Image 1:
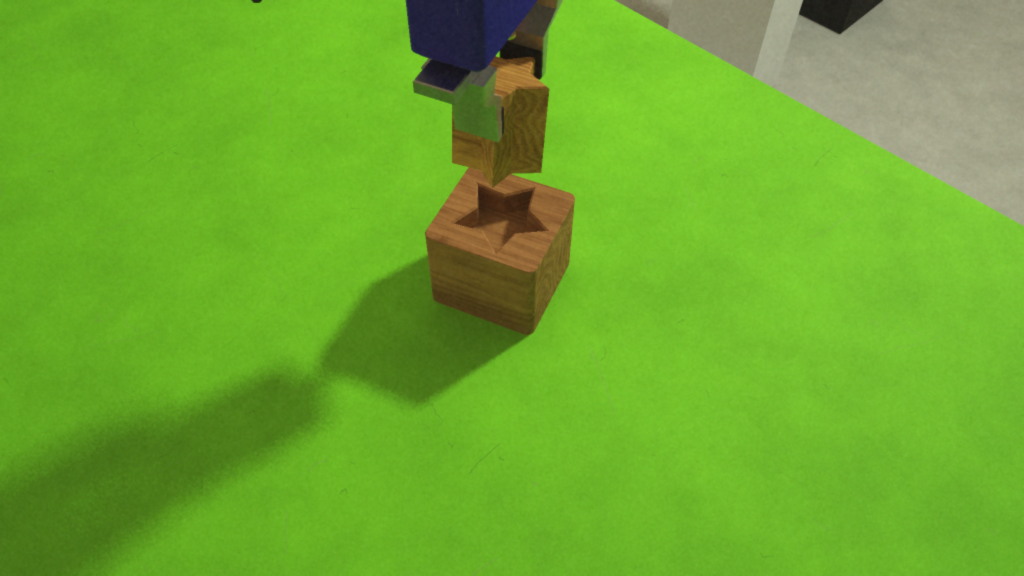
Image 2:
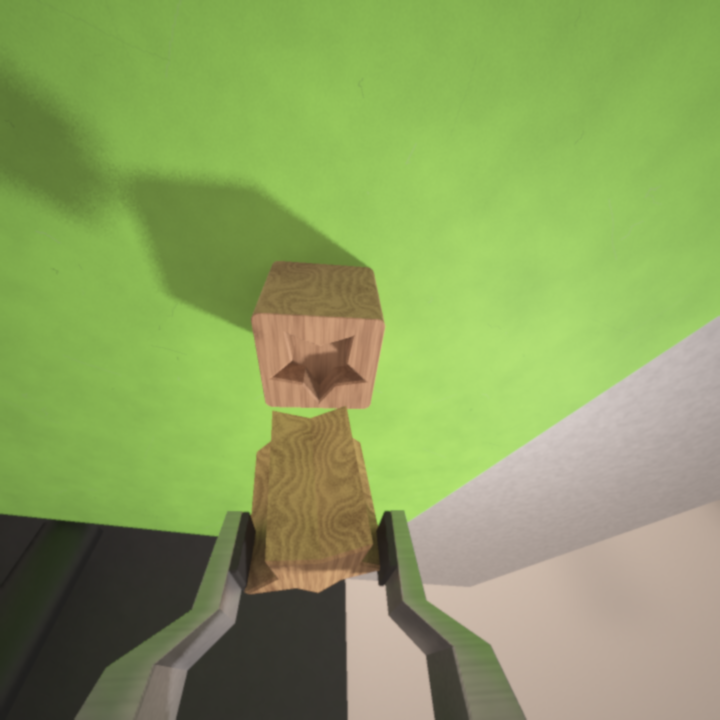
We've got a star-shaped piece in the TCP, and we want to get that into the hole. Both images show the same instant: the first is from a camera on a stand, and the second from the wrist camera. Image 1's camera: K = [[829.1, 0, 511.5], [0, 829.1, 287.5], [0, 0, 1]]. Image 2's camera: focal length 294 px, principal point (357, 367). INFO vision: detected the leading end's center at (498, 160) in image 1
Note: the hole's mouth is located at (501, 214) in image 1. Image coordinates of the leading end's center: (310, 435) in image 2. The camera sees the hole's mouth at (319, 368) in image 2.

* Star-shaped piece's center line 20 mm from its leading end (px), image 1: (500, 124)
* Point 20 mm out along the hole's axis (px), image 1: (501, 186)
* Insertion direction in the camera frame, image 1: [0.00, 0.61, 0.79]
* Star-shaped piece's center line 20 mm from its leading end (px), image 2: (313, 485)
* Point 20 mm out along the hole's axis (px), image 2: (317, 400)
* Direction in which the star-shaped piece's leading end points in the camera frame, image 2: [-0.17, -0.67, 0.72]
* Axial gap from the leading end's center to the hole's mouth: 38.8 mm
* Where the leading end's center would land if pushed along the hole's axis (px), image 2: (315, 368)
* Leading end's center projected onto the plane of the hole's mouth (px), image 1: (499, 216)
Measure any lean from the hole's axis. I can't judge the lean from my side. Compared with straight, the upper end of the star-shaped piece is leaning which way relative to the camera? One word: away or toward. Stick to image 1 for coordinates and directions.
away
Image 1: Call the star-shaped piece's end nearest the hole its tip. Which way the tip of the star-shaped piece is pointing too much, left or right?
It points too much to the left.
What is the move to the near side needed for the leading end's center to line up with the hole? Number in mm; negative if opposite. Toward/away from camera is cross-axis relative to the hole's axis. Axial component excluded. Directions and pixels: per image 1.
-1.3
